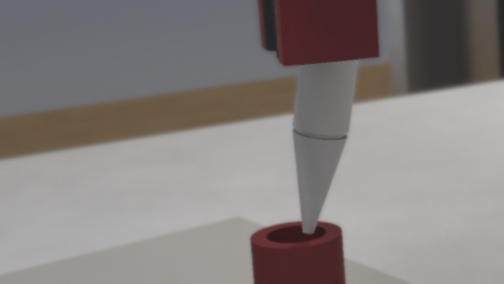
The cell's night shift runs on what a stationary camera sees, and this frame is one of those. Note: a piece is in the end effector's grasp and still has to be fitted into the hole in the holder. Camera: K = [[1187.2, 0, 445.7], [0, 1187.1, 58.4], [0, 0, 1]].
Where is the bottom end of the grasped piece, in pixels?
[308, 232]

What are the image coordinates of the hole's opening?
[296, 234]

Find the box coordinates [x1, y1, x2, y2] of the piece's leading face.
[302, 230, 313, 233]

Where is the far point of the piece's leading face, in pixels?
[308, 230]

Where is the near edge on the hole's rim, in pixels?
[296, 242]

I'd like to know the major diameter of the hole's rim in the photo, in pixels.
60

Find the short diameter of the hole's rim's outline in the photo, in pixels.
17

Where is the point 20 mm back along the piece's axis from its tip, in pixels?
[320, 128]

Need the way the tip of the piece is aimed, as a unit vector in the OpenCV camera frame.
[-0.13, 0.98, 0.15]

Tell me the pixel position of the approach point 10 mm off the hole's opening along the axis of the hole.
[292, 183]

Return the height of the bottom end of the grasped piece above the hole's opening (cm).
0.16

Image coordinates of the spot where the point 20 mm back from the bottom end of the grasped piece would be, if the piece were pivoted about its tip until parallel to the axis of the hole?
[300, 127]

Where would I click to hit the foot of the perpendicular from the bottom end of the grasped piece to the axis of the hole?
[295, 225]

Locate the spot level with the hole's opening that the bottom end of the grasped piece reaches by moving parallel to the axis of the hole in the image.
[308, 240]

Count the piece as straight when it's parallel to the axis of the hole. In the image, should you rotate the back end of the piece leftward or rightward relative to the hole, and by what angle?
Leftward, 10.7°

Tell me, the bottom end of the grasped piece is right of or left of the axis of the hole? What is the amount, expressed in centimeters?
0.22 cm right

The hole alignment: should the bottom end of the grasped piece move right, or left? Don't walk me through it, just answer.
Left

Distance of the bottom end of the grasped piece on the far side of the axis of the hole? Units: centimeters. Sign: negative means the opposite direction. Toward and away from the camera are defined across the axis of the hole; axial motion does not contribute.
-0.48

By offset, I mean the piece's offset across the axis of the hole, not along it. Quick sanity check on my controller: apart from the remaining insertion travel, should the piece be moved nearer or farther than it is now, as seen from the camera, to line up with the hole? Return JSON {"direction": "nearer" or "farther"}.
{"direction": "farther"}
